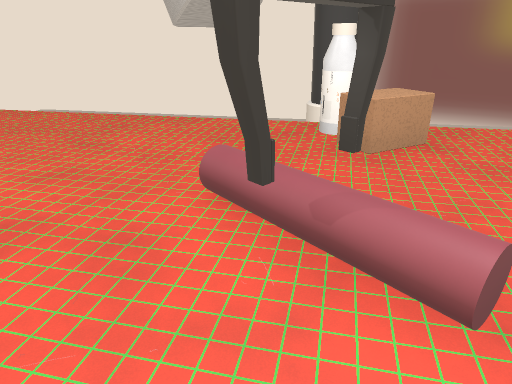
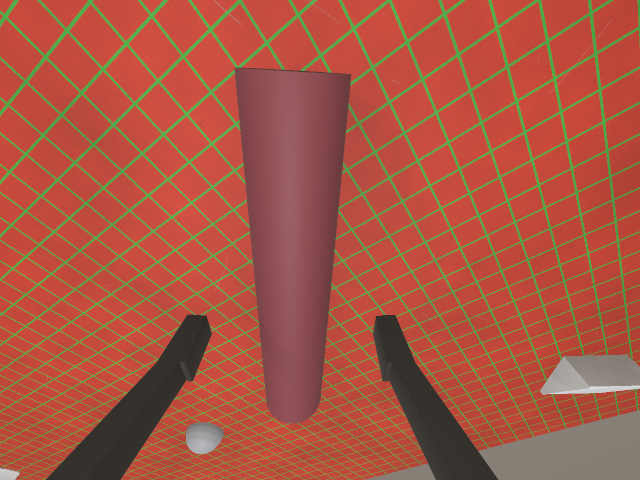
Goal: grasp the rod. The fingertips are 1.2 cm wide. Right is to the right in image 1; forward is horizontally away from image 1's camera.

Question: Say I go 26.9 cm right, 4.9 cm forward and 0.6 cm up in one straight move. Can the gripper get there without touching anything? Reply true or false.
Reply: true
